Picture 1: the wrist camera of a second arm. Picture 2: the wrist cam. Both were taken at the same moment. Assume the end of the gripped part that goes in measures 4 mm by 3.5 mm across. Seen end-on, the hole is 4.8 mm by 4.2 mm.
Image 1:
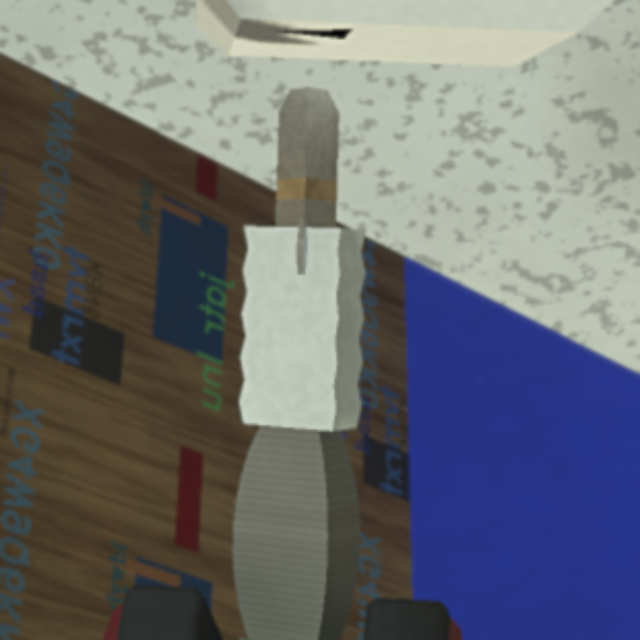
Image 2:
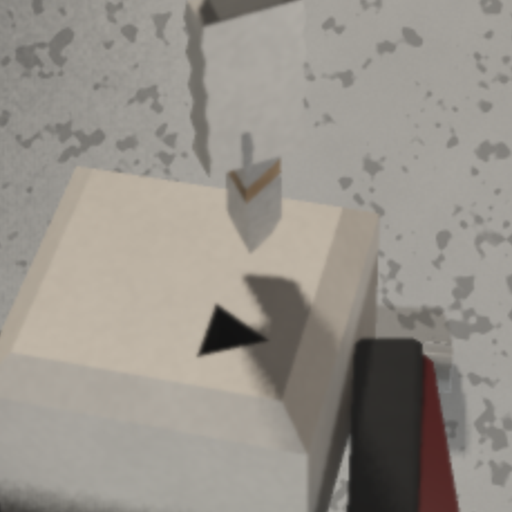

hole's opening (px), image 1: (323, 33)
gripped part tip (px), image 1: (309, 88)
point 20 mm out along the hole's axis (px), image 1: (314, 359)
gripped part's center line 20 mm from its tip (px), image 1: (300, 395)
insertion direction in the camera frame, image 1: [0.03, -1.00, -0.01]
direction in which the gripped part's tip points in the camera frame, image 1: [0.03, -1.00, -0.01]
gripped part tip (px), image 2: (253, 240)
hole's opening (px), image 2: (227, 333)
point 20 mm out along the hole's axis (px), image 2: (216, 123)
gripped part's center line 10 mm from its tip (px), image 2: (249, 137)
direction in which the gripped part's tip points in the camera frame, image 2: [0.05, 0.69, 0.73]
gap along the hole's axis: 2.8 mm
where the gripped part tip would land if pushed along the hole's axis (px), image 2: (254, 267)
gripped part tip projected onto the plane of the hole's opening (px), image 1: (310, 45)

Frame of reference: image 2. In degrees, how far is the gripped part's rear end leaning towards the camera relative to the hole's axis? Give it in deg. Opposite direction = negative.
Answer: 0

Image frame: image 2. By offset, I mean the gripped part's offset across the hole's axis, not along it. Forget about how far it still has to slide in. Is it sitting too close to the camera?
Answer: No

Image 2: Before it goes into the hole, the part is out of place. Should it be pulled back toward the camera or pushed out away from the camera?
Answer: Pulled back

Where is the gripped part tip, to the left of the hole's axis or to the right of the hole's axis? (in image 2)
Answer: right

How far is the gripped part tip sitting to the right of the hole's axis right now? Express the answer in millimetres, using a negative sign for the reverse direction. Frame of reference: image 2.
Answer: 2.1

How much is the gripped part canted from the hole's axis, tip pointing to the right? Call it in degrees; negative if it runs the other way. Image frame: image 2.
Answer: 0

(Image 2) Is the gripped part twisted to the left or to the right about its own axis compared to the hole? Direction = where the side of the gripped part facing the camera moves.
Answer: right

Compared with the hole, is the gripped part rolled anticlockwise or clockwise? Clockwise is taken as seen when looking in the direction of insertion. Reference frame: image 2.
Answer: anticlockwise

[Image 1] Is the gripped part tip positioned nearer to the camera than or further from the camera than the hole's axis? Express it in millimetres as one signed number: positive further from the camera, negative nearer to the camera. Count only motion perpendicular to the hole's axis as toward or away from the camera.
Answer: 6.8

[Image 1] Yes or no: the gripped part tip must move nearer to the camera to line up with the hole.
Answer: yes

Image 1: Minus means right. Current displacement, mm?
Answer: 0.8 mm

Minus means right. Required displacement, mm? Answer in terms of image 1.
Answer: -0.8 mm
